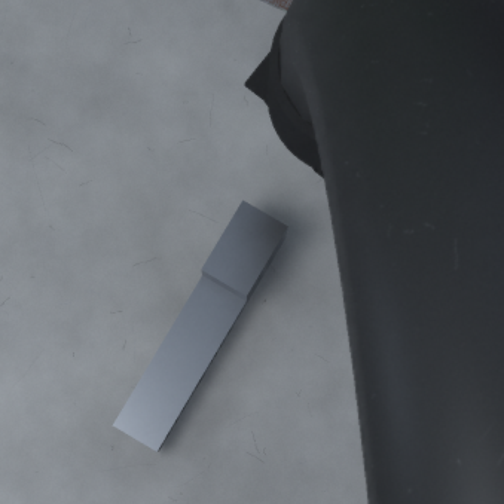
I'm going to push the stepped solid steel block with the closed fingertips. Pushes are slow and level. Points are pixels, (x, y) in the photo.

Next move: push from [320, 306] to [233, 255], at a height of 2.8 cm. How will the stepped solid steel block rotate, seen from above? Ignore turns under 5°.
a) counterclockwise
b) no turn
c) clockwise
a

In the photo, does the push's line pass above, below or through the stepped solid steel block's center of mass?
Above it

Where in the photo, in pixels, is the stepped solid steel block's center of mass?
[213, 307]

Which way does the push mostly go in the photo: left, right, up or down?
left
